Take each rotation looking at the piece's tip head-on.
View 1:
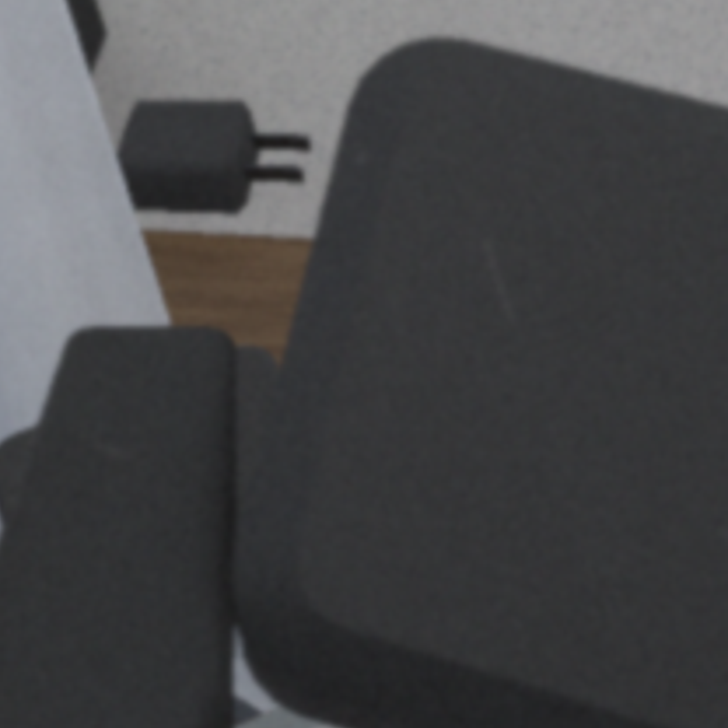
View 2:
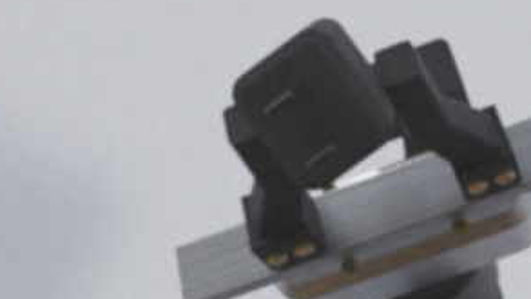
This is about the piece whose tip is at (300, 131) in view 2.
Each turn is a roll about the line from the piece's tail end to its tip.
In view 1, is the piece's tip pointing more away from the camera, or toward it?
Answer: Away
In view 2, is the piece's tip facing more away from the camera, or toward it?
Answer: Toward
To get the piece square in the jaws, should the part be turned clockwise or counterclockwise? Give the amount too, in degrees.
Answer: 16° clockwise
